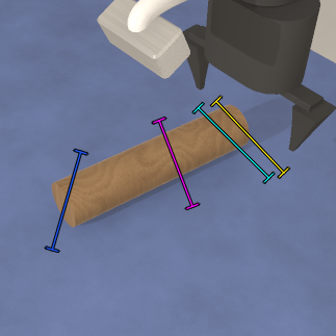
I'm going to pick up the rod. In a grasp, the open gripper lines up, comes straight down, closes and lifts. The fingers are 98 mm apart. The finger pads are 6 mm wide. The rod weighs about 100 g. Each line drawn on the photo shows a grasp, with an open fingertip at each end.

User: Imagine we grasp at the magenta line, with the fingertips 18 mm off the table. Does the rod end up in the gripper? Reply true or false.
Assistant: true
